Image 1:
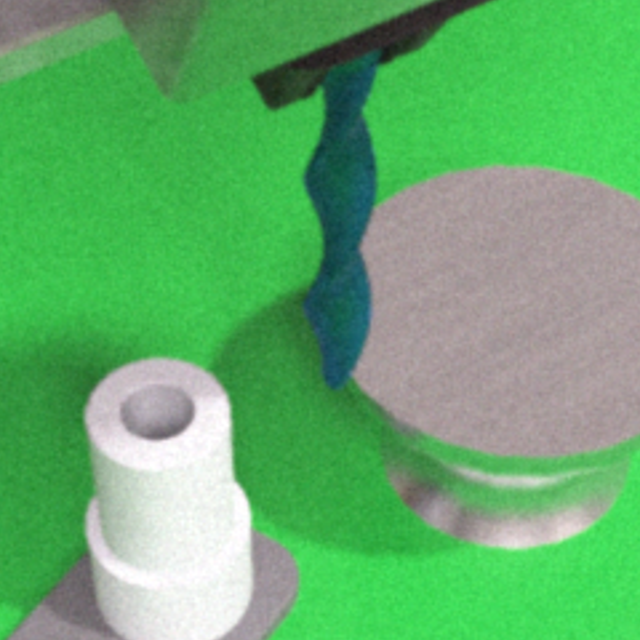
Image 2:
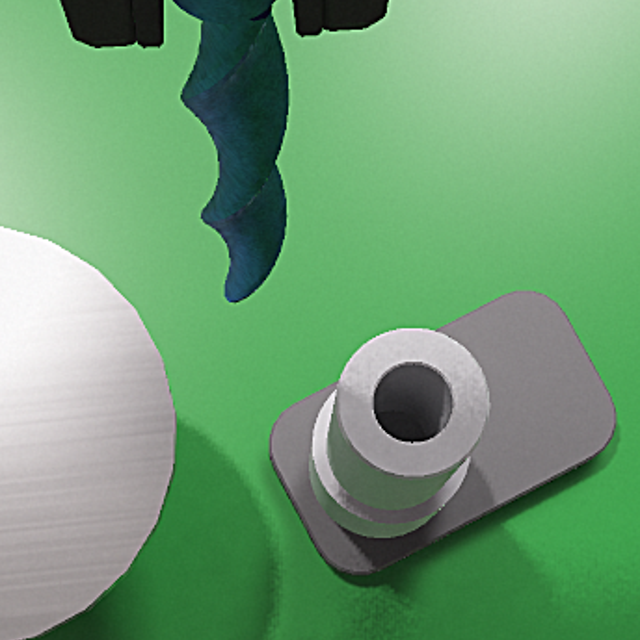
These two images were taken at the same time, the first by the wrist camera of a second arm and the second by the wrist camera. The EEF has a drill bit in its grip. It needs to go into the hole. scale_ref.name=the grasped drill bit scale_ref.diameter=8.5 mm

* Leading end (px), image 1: (336, 364)
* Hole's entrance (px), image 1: (157, 410)
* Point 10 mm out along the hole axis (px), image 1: (152, 360)
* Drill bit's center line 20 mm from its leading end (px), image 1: (338, 253)
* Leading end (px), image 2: (247, 269)
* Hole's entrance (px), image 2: (413, 402)
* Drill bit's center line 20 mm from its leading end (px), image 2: (241, 187)
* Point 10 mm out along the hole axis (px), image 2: (424, 380)
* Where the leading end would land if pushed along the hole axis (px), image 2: (250, 303)
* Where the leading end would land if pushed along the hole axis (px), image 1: (335, 418)
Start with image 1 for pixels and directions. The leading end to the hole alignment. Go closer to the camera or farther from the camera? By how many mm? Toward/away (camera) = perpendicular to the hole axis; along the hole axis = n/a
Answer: 2.6 mm farther
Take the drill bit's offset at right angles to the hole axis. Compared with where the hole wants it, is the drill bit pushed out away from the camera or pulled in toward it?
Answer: Pulled in
